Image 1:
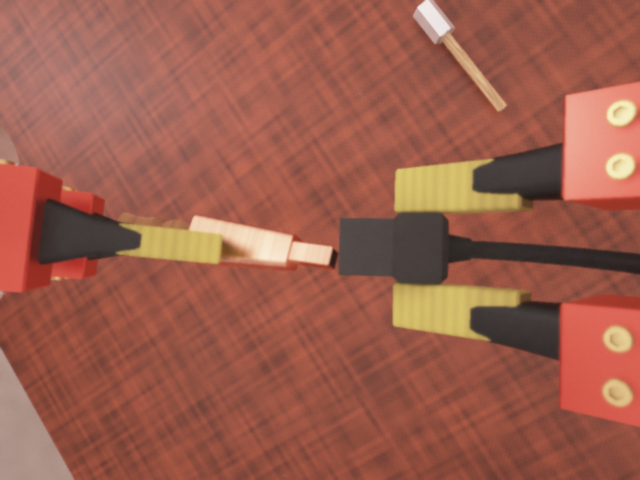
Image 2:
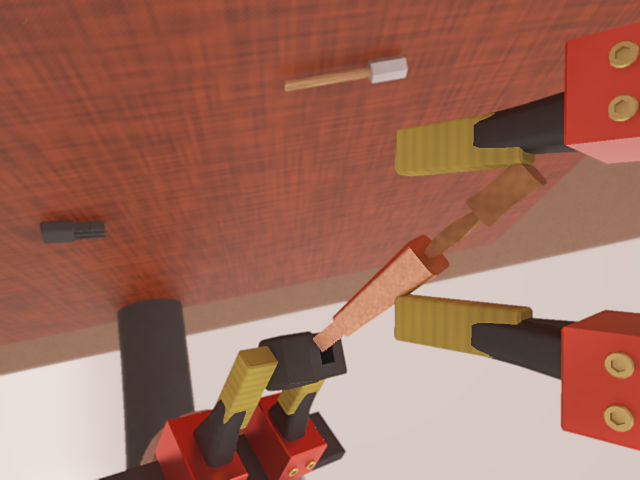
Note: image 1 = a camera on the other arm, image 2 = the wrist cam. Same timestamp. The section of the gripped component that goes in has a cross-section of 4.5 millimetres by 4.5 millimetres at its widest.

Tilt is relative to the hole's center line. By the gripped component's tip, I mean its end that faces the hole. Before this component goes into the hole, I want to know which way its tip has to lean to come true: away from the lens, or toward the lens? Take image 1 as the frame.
Away from the lens
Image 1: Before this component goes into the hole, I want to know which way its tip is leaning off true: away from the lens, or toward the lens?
Toward the lens
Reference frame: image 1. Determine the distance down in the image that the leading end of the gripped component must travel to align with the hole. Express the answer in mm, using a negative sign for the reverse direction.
-3.0
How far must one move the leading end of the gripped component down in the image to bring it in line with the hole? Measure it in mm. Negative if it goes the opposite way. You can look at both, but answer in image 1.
-3.0
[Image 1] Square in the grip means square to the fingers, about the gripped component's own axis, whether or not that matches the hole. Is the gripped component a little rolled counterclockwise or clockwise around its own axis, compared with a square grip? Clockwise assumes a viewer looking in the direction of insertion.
Counterclockwise
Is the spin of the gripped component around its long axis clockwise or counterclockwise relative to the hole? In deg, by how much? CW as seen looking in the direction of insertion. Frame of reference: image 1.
17.0° counterclockwise
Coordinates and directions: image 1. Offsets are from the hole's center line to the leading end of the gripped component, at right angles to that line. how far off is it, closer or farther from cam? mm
farther, 3.5 mm
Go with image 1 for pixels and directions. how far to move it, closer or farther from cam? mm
closer, 3.5 mm
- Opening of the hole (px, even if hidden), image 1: [340, 246]
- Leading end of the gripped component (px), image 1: [333, 258]
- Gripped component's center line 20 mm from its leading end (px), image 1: [264, 248]
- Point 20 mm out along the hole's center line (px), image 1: [256, 244]
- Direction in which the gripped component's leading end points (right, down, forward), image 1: [0.89, 0.11, -0.44]
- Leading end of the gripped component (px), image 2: [321, 342]
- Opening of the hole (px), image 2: [327, 354]
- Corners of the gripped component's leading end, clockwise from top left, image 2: [312, 338], [320, 333], [330, 346], [322, 352]
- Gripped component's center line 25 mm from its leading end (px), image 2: [381, 293]
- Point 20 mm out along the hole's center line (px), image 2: [379, 345]
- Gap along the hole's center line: 1.7 mm
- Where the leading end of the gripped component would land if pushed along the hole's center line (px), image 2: [317, 343]
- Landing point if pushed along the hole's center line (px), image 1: [340, 258]
